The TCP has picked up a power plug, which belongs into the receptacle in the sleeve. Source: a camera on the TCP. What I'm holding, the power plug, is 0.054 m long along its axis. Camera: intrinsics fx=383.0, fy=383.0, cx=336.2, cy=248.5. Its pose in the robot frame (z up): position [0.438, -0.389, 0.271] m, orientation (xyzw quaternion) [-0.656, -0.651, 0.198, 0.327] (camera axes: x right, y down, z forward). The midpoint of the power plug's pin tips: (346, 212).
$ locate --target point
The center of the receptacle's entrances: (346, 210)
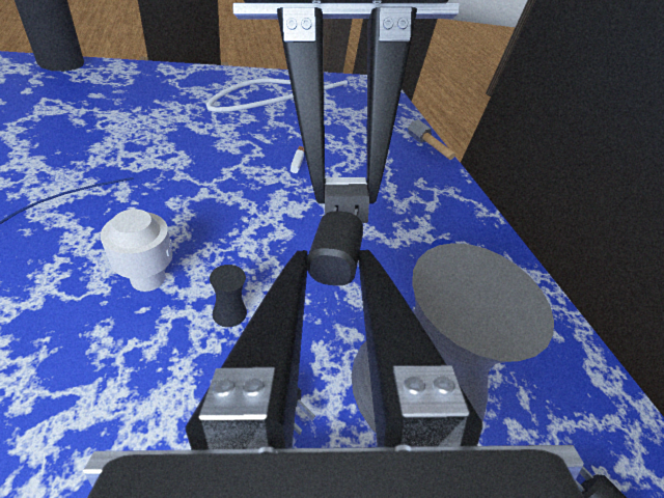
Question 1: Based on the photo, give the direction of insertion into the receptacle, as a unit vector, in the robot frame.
[-0.98, 0.09, -0.17]
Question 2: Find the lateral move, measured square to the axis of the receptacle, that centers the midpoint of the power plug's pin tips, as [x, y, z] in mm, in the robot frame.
[0.4, 1.0, -1.9]
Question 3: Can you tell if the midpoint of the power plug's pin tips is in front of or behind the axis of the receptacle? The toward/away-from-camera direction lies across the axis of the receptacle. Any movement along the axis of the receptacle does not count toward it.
in front
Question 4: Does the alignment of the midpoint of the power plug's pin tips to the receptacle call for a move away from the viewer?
yes
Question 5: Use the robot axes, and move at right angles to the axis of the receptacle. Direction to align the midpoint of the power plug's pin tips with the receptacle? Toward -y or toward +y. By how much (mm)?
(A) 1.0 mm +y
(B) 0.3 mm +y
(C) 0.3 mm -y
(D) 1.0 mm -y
A
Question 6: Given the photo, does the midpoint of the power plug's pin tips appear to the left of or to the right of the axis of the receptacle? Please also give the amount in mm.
left, 0.5 mm
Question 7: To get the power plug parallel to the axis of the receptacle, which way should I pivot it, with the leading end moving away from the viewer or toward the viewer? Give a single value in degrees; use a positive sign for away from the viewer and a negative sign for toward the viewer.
+2
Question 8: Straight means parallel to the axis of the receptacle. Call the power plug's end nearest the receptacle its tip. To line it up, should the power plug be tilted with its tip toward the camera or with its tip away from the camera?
Tilt it 2° with its tip away from the camera.
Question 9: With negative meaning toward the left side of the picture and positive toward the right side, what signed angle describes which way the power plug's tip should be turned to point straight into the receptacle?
-10°
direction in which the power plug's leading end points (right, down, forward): [0.17, -0.62, 0.77]
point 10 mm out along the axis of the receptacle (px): (347, 218)
